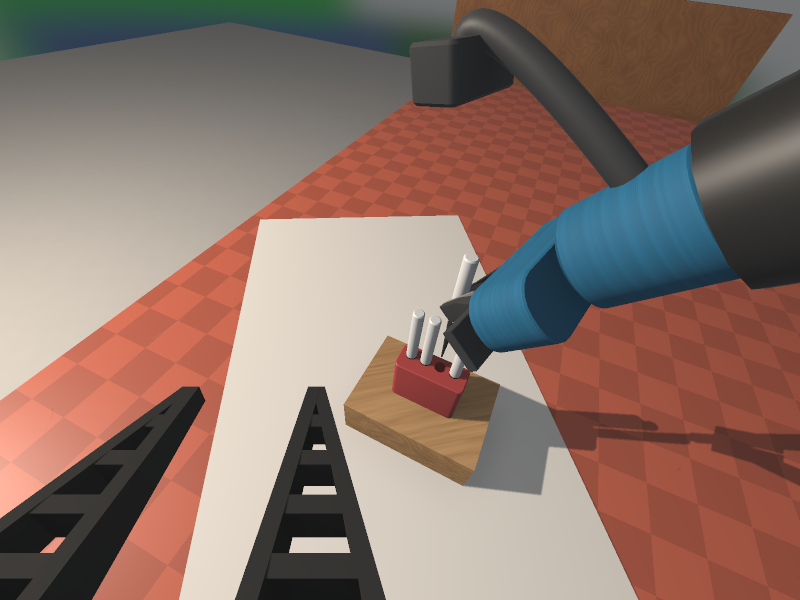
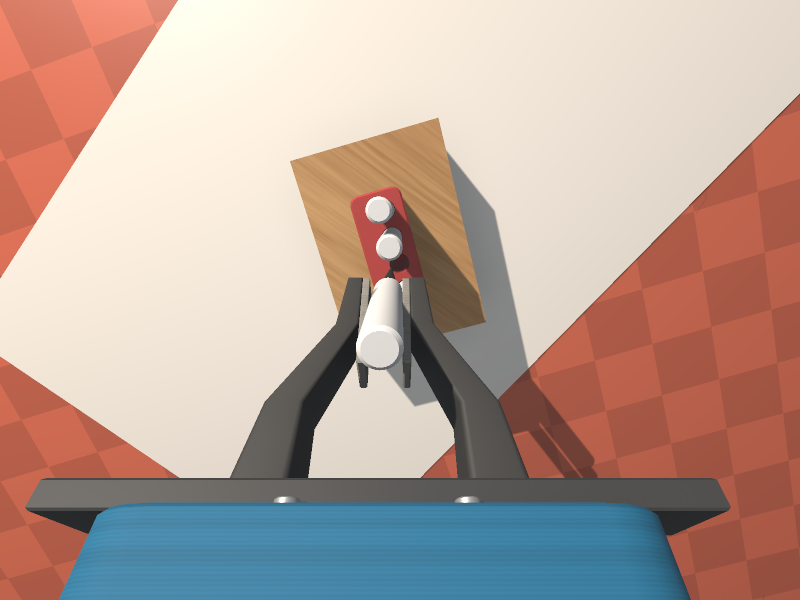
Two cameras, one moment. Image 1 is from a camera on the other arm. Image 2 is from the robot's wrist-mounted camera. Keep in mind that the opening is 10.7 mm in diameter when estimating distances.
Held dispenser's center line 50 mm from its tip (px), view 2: (388, 290)
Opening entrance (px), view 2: (399, 263)
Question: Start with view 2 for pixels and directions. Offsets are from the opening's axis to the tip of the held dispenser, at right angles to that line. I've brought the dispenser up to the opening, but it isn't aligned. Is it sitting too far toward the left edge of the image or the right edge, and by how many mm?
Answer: The left edge, 3.9 mm
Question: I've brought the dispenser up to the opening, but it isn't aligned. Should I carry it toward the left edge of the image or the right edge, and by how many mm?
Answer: The right edge, 3.9 mm
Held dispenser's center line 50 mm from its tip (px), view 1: (453, 319)
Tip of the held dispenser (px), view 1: (441, 356)
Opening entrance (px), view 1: (440, 367)
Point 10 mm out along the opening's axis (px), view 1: (441, 361)
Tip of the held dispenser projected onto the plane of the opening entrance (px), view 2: (392, 263)
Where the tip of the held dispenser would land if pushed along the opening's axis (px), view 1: (437, 370)
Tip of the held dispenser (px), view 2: (391, 269)
